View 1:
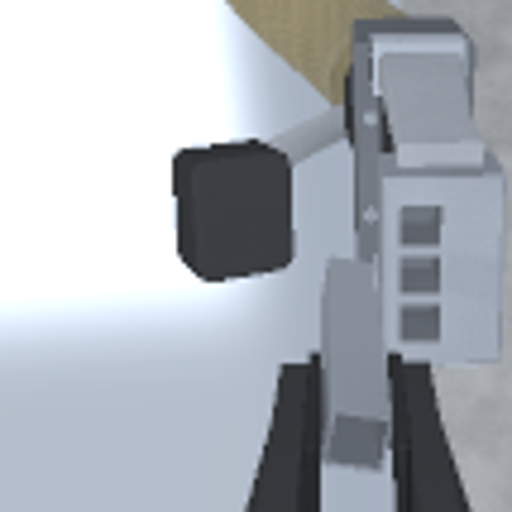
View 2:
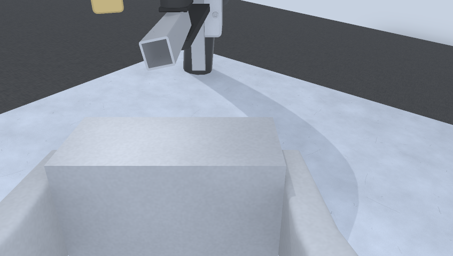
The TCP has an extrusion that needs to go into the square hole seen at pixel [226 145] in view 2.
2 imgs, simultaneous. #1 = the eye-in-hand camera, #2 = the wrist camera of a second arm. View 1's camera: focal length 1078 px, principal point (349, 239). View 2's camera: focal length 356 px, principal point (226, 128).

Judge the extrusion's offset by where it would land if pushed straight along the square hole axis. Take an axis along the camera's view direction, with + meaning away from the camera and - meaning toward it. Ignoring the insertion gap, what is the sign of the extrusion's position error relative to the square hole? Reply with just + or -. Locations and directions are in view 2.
-
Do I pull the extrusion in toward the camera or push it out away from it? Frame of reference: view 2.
Push it out away from the camera, 11.1 mm.
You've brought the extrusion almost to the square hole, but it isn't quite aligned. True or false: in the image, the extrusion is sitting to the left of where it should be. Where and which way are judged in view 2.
True
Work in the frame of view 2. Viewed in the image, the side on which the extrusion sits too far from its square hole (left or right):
Left
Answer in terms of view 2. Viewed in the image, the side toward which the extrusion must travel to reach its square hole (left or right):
Right
